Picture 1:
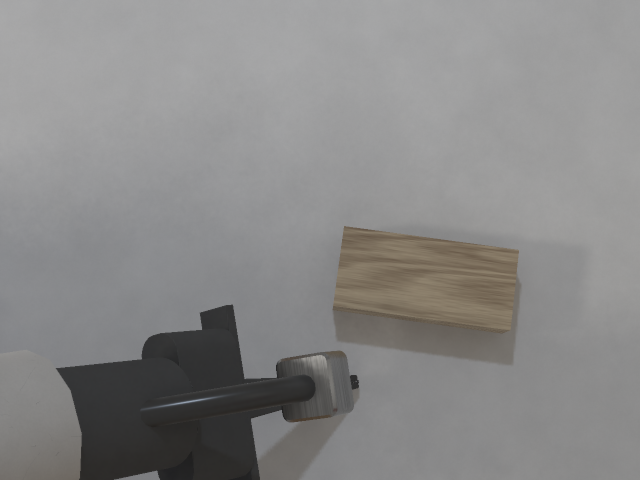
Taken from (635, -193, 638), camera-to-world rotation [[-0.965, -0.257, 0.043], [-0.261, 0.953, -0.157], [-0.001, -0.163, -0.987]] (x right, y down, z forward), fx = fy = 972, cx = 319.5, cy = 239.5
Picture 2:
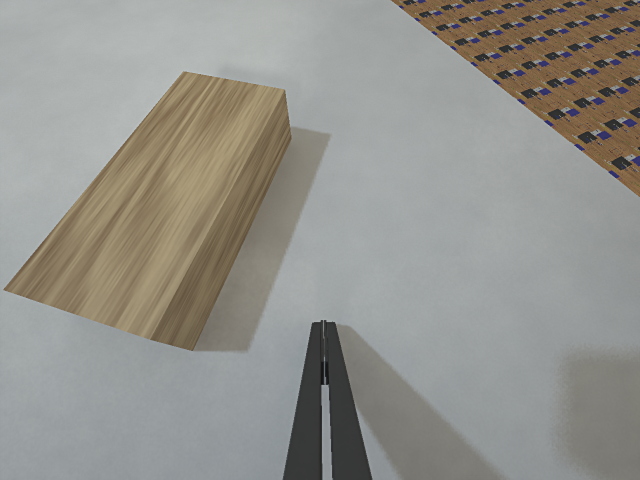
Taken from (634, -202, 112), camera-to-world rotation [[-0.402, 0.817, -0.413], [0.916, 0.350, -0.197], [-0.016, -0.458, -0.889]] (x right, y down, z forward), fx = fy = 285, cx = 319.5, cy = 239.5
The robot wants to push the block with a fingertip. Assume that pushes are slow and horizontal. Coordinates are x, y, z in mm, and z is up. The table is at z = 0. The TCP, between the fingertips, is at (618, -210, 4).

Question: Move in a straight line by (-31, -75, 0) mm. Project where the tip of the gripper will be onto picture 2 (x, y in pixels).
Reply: (200, 200)

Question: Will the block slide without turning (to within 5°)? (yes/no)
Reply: yes

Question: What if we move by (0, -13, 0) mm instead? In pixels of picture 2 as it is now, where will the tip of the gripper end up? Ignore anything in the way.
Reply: (291, 315)

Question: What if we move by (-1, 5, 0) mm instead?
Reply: (338, 333)

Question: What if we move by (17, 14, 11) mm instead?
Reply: (344, 396)
